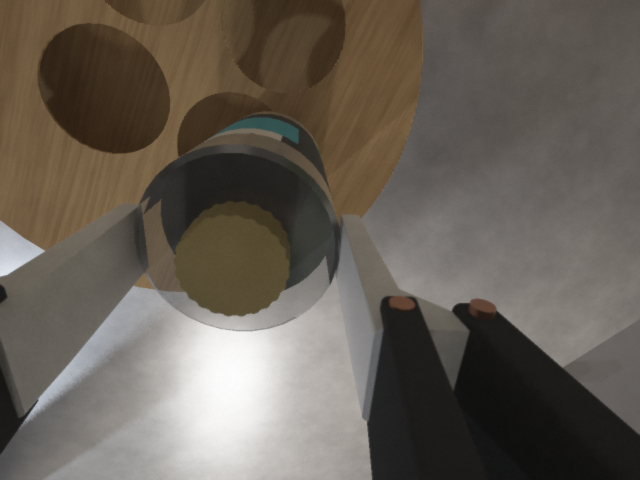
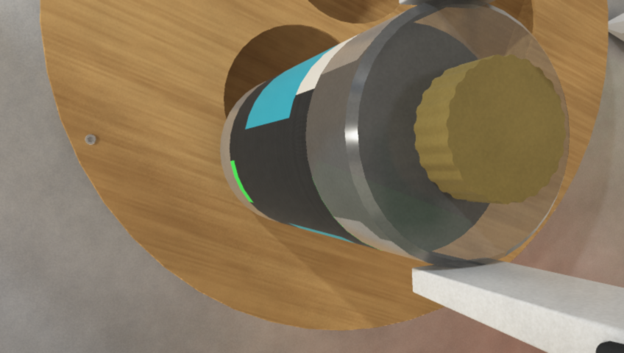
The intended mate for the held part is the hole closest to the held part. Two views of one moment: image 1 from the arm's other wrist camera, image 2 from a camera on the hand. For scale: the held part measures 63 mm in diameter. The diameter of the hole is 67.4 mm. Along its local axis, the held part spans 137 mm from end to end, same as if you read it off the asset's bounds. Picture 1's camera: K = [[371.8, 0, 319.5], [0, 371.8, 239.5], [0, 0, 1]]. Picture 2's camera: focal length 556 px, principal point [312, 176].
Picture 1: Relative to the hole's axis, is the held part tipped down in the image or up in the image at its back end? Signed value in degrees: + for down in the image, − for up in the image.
-3

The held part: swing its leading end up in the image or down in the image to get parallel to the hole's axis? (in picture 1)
Up

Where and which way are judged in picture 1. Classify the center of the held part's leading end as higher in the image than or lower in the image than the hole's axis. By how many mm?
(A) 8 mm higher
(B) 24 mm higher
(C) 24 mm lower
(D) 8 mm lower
D

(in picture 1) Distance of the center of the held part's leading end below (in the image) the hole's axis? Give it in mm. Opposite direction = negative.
8

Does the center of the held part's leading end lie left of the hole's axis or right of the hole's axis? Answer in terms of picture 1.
Right

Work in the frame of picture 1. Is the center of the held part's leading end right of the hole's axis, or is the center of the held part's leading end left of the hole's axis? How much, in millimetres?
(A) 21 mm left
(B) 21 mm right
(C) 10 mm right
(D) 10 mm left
B
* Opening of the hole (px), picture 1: [234, 151]
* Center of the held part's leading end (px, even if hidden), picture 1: [270, 165]
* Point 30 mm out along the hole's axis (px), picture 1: [230, 163]
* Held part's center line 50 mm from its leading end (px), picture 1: [262, 186]
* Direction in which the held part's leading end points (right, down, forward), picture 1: [-0.05, -0.39, 0.92]
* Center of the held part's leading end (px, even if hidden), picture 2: [290, 150]
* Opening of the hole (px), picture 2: [298, 101]
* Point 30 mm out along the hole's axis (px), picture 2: [322, 99]
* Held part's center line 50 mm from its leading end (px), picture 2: [337, 146]
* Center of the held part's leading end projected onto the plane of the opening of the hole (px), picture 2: [285, 149]
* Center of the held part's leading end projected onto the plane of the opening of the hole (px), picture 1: [270, 162]
